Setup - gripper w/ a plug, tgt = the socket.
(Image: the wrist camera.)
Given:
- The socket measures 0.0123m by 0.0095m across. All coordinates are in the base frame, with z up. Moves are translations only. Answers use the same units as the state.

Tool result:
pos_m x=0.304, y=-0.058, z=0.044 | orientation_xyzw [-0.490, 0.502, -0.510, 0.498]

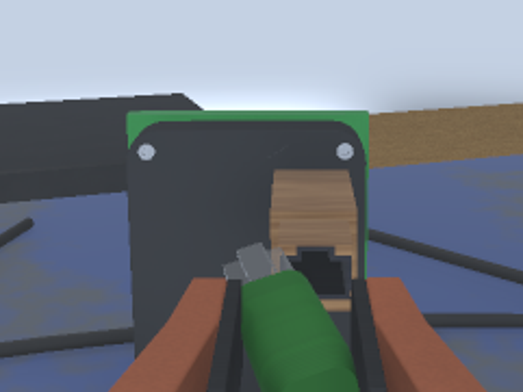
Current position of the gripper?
x=0.304, y=-0.058, z=0.044
